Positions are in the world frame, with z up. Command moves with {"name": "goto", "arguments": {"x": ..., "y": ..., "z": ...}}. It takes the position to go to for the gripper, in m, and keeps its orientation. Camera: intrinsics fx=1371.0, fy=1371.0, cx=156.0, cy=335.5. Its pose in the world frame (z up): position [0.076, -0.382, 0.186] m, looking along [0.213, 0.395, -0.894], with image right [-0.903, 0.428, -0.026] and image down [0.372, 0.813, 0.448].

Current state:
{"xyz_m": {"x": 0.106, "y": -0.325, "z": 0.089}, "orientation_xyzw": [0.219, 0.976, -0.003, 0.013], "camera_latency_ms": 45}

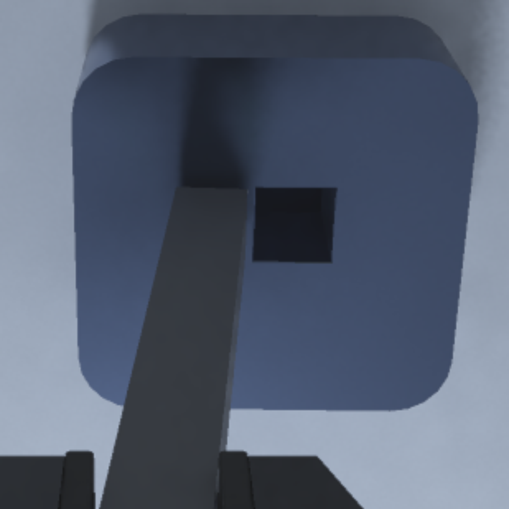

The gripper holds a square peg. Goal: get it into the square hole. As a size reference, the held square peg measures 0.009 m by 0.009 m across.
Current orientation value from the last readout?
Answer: [0.219, 0.976, -0.003, 0.013]
